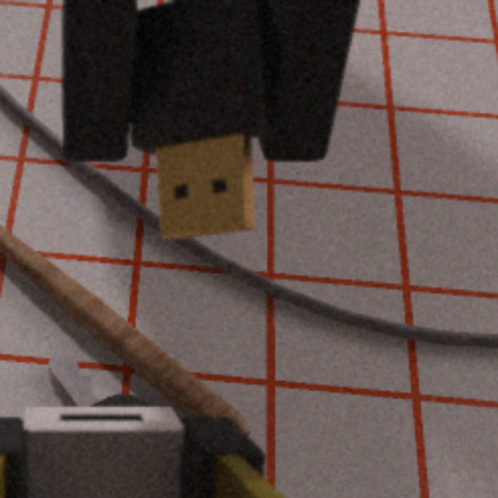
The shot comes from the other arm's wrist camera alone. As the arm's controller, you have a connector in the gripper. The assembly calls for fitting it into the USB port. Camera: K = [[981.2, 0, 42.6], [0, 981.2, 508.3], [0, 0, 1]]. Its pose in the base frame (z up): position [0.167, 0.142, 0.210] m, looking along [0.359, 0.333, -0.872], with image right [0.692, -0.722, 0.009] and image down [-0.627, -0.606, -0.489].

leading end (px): [207, 234]
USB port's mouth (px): [101, 417]
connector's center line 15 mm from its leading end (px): [202, 118]
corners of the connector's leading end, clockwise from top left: [160, 238], [246, 227], [255, 229], [171, 240]
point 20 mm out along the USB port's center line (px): [103, 281]
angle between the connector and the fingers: 54 deg
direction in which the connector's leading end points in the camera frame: [0.08, 0.98, 0.17]
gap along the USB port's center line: 26.8 mm

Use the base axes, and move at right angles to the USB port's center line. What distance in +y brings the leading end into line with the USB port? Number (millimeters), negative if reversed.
12.8

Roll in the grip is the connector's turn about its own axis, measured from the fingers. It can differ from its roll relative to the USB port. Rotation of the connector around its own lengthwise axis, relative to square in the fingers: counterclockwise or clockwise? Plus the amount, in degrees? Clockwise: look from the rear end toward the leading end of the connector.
clockwise, 28 deg

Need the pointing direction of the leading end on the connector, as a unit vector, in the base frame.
[-0.50, -0.60, -0.62]

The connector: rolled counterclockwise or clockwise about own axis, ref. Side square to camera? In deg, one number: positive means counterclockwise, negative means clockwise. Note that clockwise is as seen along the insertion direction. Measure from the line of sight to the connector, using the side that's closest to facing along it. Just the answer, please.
-18

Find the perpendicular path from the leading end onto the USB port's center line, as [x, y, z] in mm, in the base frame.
[-6.3, 12.8, -4.1]

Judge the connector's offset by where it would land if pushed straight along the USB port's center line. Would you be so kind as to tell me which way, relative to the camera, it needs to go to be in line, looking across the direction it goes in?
Away from the camera

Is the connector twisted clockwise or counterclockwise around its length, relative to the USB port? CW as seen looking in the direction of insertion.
clockwise

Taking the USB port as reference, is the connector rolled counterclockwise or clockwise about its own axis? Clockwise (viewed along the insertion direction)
clockwise

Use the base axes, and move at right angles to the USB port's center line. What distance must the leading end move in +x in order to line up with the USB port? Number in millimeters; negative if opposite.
-6.3

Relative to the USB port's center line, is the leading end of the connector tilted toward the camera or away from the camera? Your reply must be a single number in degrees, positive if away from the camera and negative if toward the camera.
-8

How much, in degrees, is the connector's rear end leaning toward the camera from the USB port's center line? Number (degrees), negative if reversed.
-8
